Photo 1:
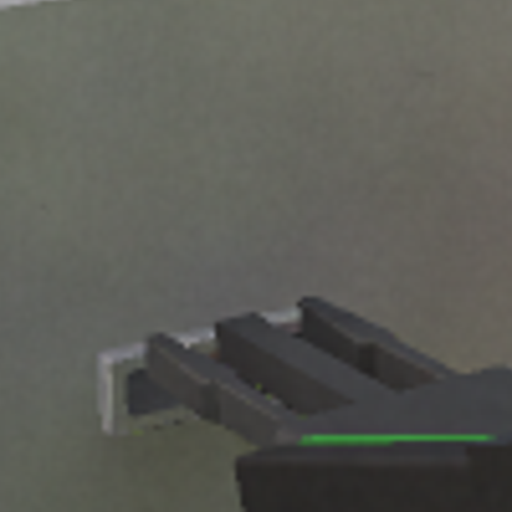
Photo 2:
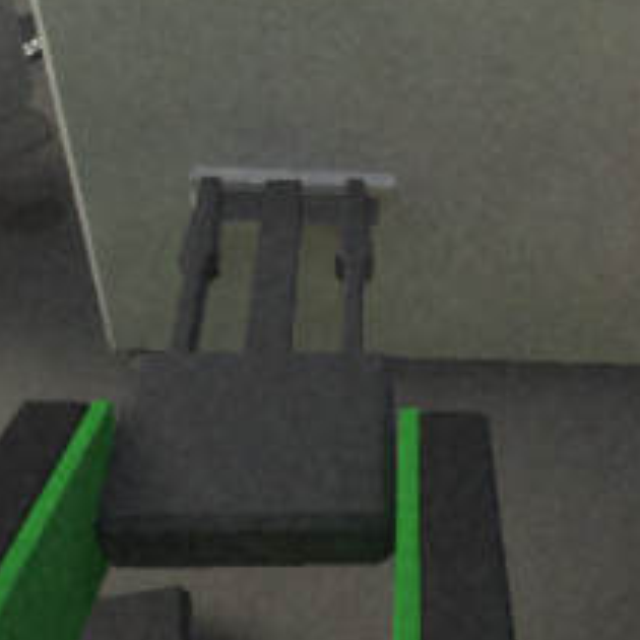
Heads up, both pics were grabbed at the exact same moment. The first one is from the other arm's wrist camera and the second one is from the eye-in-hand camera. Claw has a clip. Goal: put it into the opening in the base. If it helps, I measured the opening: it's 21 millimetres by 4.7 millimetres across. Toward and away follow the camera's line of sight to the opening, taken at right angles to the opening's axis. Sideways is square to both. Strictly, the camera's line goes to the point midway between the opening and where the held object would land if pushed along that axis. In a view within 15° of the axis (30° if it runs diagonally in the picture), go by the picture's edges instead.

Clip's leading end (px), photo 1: (233, 336)
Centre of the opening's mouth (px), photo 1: (226, 372)
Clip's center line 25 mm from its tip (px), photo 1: (372, 417)
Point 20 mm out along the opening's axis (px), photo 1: (325, 438)
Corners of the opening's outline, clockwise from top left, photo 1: (124, 372), (321, 327), (323, 371), (127, 418)
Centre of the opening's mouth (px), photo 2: (293, 208)
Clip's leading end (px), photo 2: (284, 192)
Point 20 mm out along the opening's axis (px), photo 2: (274, 324)
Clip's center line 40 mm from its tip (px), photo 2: (255, 471)
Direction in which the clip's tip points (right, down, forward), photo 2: [-0.06, -0.67, 0.74]
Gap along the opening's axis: 0.003 m
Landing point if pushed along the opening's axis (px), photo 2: (287, 176)
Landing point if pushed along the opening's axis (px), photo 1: (218, 327)
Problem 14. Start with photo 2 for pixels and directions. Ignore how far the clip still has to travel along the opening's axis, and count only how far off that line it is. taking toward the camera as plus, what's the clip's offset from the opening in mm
+5 mm
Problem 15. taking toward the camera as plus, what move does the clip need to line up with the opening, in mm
-5 mm
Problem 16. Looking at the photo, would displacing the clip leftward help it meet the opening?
No
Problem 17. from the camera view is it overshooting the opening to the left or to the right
to the left
